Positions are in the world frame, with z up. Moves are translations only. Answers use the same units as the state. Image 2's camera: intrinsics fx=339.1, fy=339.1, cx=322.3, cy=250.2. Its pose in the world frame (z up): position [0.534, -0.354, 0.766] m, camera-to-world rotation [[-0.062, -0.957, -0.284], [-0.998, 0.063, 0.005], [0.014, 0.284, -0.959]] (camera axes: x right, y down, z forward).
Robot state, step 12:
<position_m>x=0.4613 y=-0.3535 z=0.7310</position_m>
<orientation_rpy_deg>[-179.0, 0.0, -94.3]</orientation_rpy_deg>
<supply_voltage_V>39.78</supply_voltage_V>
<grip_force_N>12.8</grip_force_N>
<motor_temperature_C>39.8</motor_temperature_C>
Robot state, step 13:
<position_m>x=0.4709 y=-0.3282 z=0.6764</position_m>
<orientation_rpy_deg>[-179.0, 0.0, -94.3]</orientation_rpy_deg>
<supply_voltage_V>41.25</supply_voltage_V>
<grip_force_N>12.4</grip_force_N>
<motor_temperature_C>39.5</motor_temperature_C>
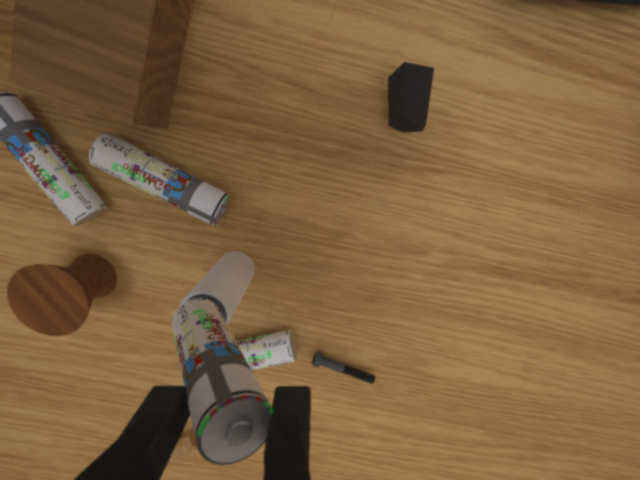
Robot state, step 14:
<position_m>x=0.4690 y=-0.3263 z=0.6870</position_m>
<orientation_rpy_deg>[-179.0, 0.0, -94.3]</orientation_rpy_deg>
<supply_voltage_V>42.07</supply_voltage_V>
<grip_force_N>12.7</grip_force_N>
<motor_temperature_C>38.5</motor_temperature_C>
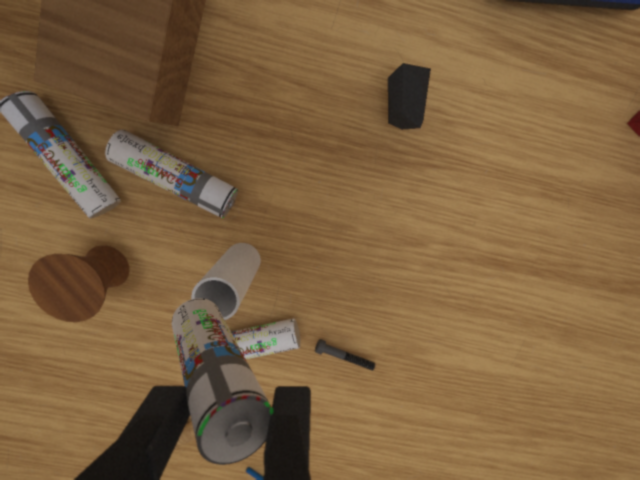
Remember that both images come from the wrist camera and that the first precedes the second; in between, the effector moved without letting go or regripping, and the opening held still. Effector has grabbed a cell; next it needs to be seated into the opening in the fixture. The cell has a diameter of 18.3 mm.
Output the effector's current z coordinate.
0.6870 m
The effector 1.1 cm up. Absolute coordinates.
x=0.4690 y=-0.3263 z=0.6980
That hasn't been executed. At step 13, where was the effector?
x=0.4709 y=-0.3282 z=0.6764
